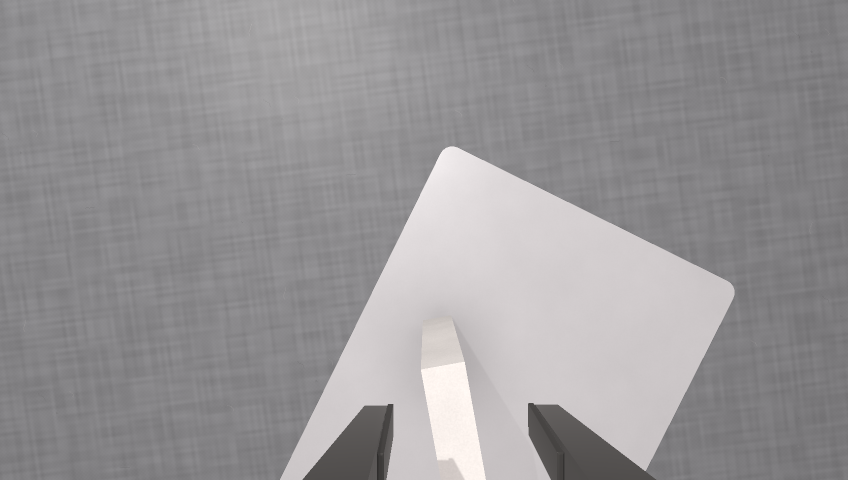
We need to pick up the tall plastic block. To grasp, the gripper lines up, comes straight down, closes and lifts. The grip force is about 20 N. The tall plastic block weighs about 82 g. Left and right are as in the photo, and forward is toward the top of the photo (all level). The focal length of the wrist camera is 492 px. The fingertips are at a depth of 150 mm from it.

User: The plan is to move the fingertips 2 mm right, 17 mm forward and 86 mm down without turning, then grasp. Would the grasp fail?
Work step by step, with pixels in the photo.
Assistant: Open fingertips: (409, 315) and (495, 314)
Their height above the table: 67 mm
Way in: clear.
Between the pads: nothing. They close 7 mm to the side of it.
Answer: Yes

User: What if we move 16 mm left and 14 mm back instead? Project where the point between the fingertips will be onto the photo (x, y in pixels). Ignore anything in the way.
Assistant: (408, 465)

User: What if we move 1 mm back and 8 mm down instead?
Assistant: (459, 412)

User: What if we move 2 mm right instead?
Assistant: (467, 418)

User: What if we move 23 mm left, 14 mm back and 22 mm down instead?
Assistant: (389, 433)

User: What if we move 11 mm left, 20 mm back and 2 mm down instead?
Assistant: (423, 479)

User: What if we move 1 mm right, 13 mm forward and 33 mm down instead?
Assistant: (456, 350)
